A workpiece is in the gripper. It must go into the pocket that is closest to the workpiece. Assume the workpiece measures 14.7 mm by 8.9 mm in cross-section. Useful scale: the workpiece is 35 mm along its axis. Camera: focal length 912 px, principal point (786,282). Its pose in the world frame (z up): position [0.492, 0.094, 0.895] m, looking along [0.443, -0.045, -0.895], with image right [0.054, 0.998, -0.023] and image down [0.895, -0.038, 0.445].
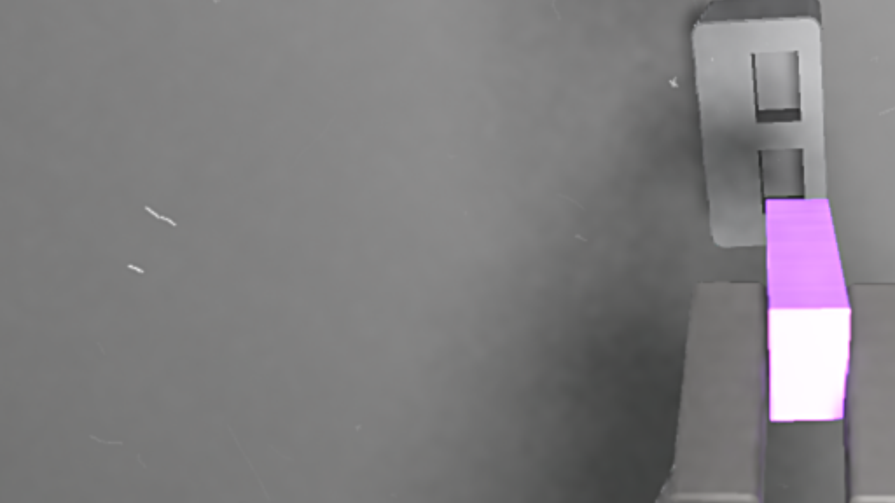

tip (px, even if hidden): (796,244)
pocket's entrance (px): (776,87)
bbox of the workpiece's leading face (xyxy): [769, 201, 823, 286]
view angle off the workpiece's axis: 24°
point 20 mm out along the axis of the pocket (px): (773,111)
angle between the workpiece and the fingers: 26°
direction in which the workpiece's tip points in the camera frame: [-0.03, -0.44, 0.90]

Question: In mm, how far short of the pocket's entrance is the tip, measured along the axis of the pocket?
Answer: Can't tell exactly from nearly end-on: about 81 to 104 mm. A look from the side would settle it.
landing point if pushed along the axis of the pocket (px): (801,92)

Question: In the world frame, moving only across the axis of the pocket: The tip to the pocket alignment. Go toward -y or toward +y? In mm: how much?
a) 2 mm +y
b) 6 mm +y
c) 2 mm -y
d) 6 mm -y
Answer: d

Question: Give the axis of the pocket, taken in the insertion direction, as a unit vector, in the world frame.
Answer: [0.00, 0.00, -1.00]

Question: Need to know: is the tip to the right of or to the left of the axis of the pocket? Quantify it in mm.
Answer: right, 6 mm

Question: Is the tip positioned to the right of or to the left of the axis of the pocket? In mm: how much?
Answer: right, 6 mm

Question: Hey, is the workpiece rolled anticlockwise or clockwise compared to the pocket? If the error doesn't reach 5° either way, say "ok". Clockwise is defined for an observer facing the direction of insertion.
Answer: ok

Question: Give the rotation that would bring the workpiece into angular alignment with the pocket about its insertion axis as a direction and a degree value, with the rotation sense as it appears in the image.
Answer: anticlockwise 3 deg

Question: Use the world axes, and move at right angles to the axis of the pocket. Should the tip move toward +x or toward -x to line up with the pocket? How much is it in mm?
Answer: -x, 1 mm

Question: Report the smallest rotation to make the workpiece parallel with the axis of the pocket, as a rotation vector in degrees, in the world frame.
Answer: [3, 0, 0]

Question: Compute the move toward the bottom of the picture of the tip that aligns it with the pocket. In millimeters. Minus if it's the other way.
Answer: -1

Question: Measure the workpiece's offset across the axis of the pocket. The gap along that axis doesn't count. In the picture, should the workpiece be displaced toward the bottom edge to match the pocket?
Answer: No

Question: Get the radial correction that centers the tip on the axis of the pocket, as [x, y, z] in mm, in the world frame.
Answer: [-1.3, -5.9, 0.0]
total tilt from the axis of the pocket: 3°
